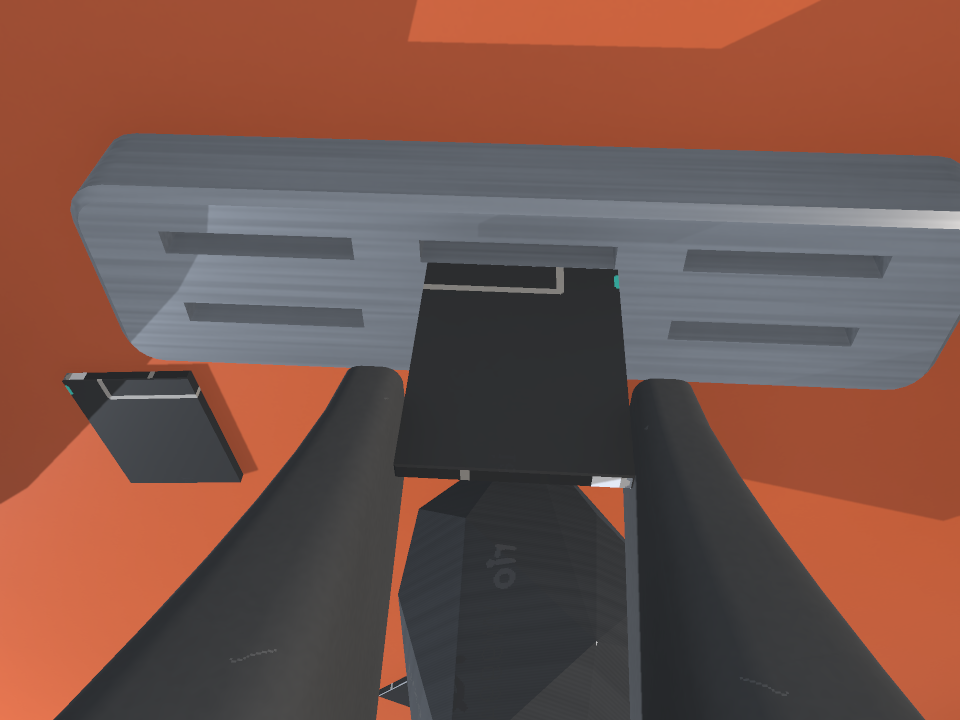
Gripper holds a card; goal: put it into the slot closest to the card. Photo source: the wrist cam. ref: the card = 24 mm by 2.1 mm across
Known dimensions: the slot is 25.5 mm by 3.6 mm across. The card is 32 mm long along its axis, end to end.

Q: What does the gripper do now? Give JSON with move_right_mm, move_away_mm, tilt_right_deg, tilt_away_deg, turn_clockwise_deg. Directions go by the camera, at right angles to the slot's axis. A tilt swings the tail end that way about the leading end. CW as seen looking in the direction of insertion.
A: {"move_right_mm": -0.7, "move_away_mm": 0.0, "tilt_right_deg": 0, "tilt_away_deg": 0, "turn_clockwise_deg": 0}
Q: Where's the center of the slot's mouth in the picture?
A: [517, 254]
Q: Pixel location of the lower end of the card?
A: [521, 271]
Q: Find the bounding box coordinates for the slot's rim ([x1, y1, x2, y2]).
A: [419, 240, 617, 269]
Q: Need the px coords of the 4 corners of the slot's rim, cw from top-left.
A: [419, 240], [617, 246], [614, 269], [420, 262]
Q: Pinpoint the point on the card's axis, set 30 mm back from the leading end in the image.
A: [513, 461]
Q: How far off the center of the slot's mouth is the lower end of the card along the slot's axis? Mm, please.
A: 3.3 mm
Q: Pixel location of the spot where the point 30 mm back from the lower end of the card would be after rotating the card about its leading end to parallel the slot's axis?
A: [514, 461]
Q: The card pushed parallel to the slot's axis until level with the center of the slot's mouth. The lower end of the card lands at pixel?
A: [522, 254]
